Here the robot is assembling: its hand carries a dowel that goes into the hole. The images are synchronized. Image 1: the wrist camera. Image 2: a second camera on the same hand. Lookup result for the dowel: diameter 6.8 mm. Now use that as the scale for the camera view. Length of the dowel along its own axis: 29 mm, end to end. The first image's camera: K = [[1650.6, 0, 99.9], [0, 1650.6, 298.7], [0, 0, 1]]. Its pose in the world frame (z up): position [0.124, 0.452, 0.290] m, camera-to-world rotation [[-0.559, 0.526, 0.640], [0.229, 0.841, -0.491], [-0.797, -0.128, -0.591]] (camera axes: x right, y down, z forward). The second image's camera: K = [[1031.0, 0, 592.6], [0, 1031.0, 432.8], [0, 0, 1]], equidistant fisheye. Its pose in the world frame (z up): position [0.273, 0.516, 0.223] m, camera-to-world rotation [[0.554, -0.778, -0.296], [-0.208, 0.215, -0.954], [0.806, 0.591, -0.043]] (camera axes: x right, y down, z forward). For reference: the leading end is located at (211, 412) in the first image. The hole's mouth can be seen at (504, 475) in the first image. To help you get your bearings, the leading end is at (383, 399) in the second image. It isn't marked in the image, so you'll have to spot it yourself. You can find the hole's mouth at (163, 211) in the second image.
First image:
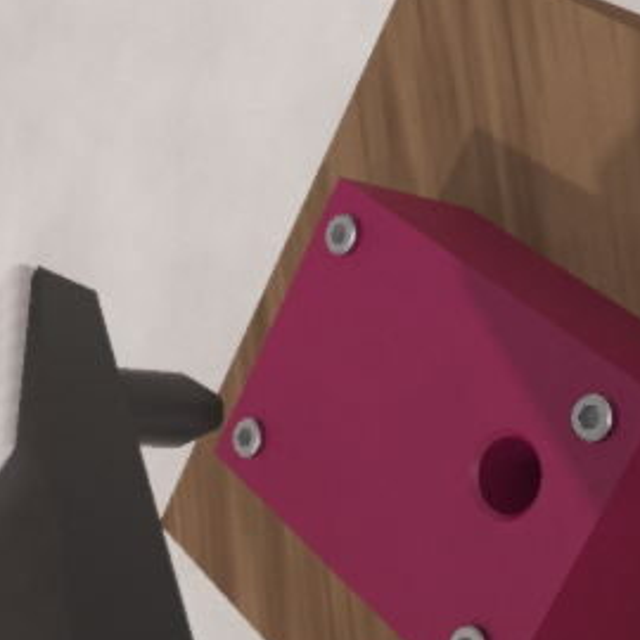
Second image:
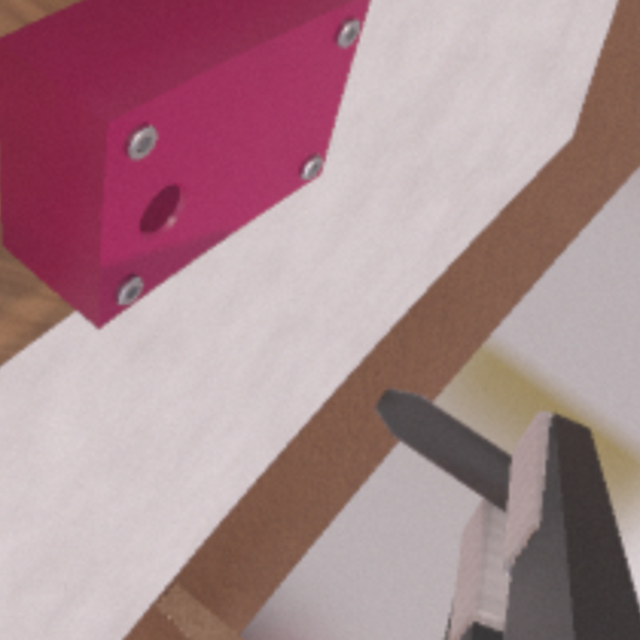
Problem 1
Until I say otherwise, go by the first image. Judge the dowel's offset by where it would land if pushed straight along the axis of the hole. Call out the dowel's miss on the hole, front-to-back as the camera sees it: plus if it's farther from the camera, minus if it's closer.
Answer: -1.5 mm
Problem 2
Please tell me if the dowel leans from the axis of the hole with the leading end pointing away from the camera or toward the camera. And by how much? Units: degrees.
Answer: toward, 2 degrees
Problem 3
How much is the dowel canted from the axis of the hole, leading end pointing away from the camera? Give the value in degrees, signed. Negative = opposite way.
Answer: -2
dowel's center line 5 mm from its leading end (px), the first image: (167, 409)
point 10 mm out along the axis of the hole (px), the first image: (441, 468)
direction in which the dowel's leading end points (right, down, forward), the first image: [0.82, 0.09, 0.56]
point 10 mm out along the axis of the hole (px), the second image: (210, 248)
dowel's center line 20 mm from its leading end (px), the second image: (503, 480)
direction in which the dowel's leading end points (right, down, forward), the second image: [-0.83, -0.55, 0.07]
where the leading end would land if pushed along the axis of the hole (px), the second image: (161, 228)
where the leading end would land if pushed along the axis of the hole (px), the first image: (518, 447)
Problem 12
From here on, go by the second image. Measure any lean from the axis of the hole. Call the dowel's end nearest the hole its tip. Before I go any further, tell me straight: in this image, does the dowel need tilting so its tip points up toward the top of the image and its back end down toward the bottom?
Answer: Yes
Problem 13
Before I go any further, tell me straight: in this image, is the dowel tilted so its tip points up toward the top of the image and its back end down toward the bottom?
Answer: No
